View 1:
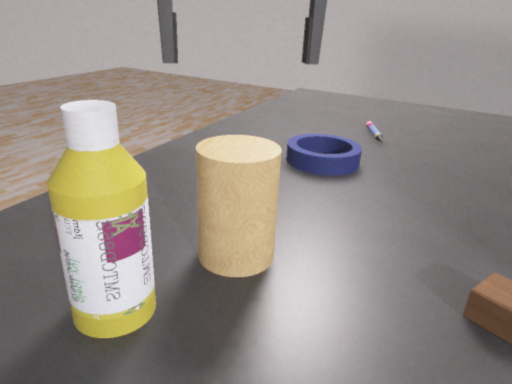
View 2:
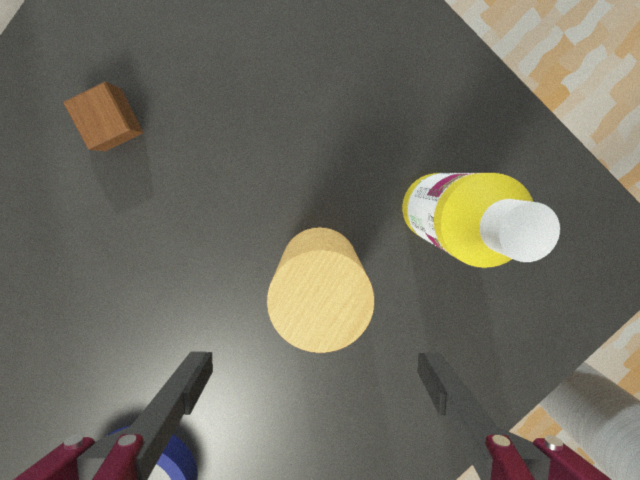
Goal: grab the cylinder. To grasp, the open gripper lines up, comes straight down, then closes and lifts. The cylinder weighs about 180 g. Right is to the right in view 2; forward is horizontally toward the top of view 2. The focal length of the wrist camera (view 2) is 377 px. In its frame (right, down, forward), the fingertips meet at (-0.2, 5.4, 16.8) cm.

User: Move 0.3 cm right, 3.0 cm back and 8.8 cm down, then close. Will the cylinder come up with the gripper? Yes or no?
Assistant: No
